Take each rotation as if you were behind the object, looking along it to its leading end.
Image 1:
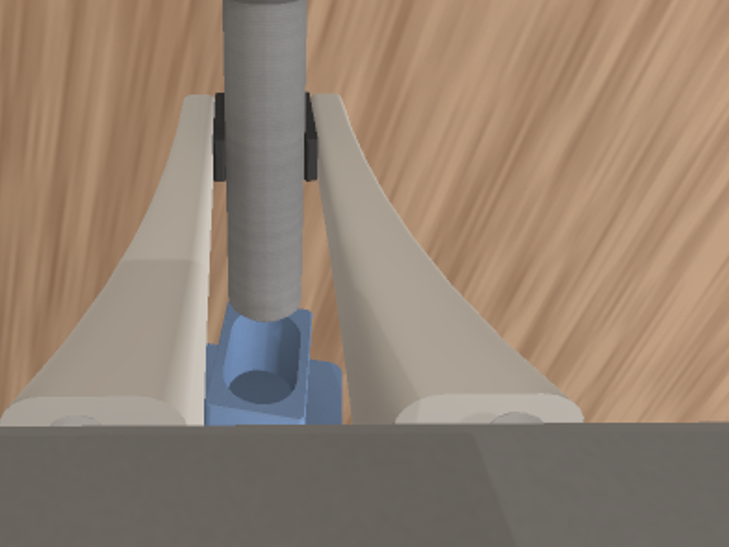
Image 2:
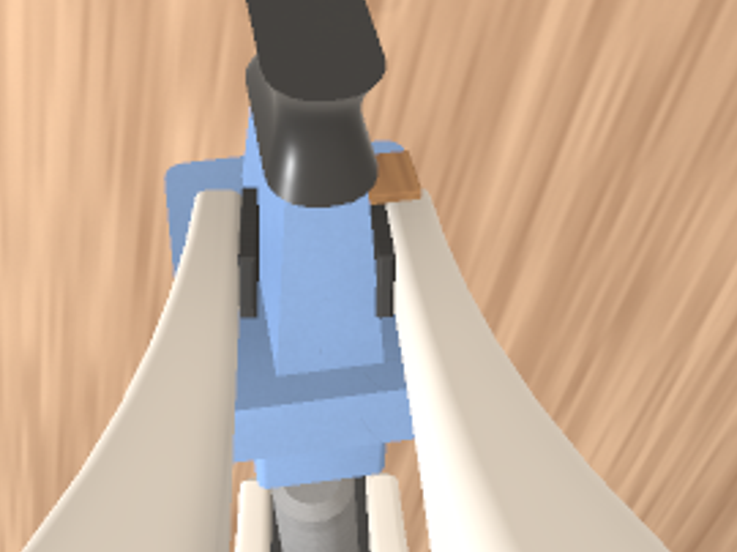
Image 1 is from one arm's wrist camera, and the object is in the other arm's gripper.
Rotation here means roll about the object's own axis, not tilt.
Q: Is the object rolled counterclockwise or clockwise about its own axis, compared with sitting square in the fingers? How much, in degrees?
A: 8 degrees counterclockwise
